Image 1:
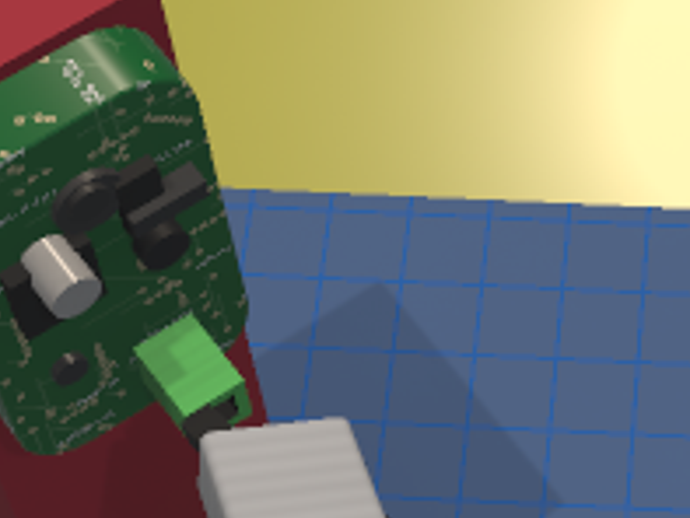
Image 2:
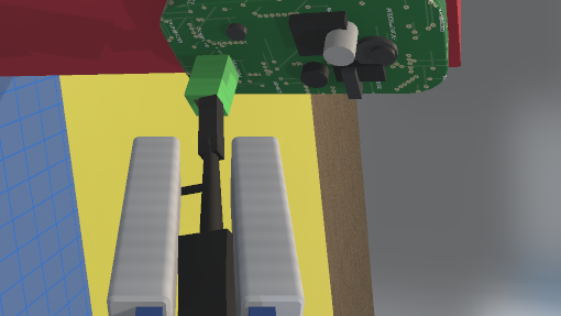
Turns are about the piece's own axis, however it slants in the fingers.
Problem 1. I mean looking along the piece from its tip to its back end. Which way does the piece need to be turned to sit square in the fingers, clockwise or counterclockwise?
counterclockwise
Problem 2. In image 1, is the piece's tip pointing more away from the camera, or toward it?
away
